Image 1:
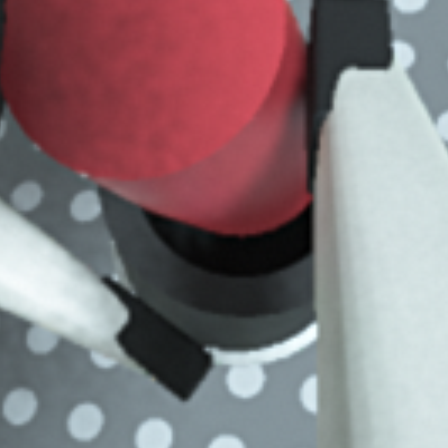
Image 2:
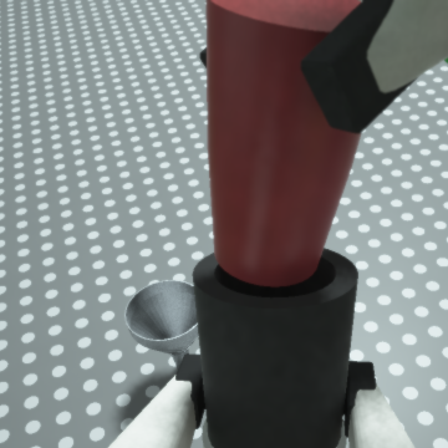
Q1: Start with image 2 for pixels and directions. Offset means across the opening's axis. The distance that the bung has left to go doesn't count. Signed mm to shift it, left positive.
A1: -1.7 mm

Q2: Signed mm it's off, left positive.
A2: 1.7 mm

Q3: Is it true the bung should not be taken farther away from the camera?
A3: No

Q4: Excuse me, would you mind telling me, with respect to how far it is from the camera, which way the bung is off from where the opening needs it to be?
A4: Too near the camera

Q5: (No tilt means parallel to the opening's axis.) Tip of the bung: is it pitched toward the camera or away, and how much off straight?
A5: Away, 12°

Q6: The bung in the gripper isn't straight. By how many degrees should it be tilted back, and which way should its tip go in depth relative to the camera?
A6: 12°, tip toward the camera

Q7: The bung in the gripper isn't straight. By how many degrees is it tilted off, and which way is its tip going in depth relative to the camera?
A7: 12°, tip away from the camera

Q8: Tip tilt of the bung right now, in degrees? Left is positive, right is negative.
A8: +7°

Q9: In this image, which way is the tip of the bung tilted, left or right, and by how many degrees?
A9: Left, 7 degrees
